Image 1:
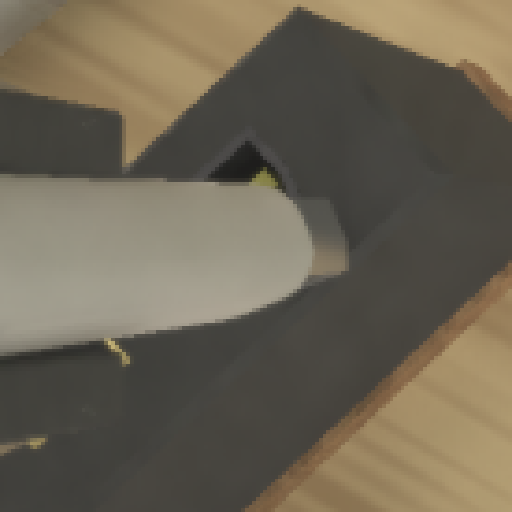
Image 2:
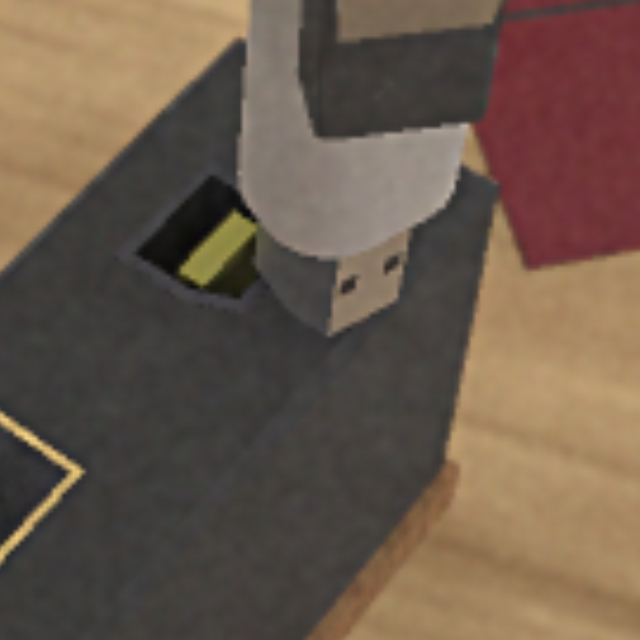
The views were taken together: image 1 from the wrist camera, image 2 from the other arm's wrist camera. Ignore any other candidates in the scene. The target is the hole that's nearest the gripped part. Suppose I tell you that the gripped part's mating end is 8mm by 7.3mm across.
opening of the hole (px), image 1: [243, 197]
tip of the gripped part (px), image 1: [307, 247]
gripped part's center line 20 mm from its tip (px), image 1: [184, 255]
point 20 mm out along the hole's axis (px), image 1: [103, 185]
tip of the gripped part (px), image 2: [332, 280]
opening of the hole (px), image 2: [218, 241]
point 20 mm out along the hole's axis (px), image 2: [219, 49]
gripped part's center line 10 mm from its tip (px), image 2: [344, 196]
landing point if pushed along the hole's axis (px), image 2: [331, 287]
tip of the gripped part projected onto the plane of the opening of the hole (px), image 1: [312, 247]
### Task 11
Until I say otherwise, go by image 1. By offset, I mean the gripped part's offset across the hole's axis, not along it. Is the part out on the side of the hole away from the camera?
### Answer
No
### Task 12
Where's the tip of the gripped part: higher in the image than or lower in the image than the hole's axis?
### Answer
lower
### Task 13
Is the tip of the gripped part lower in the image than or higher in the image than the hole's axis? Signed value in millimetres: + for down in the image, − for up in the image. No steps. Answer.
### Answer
+4.7
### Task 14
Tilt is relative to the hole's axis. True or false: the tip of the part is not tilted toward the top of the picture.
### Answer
False
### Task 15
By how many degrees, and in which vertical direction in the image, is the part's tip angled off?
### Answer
2° up
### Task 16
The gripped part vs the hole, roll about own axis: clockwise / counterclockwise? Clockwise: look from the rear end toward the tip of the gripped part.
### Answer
clockwise
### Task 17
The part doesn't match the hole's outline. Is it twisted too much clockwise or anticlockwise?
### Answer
clockwise
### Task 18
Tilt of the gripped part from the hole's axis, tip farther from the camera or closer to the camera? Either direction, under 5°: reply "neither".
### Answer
neither
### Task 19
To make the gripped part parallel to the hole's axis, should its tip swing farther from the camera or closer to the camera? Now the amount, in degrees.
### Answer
1° closer
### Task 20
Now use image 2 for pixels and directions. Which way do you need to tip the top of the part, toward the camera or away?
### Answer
away
